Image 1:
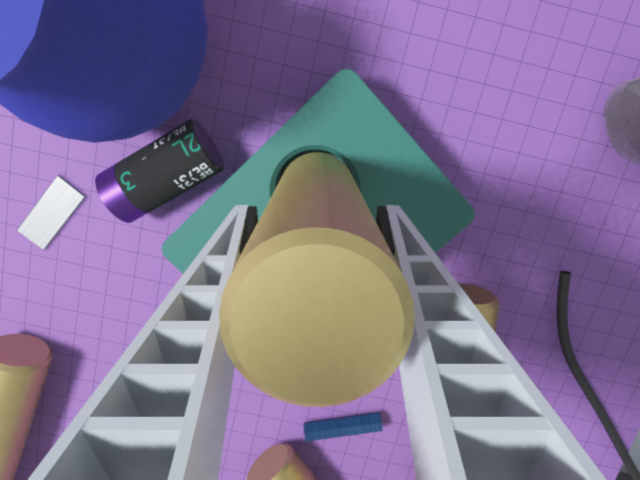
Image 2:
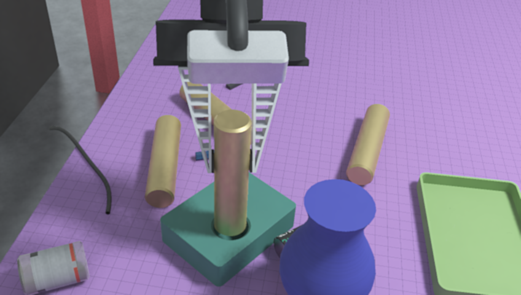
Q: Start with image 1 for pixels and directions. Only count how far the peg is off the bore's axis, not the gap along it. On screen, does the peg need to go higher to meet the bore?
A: No
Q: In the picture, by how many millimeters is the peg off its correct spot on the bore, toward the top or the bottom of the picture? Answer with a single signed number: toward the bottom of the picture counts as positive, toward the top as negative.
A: -1.1 mm
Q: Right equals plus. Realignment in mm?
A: -0.9 mm
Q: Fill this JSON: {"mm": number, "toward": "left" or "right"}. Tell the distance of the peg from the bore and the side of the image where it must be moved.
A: {"mm": 0.9, "toward": "left"}
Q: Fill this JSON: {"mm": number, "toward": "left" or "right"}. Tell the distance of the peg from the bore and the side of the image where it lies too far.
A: {"mm": 0.9, "toward": "right"}
